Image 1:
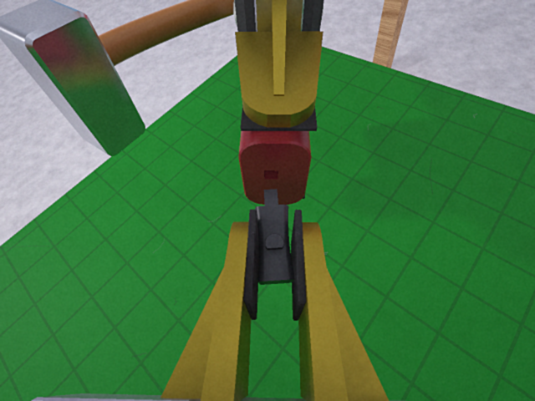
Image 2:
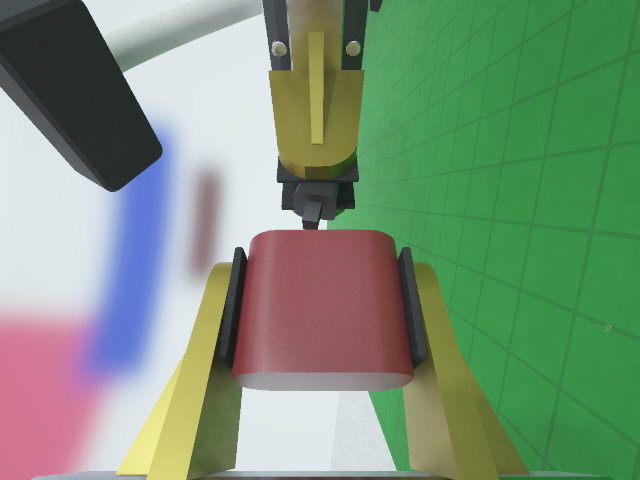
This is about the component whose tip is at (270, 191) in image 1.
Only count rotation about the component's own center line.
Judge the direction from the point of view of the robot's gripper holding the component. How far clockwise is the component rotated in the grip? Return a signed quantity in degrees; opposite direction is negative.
0.4
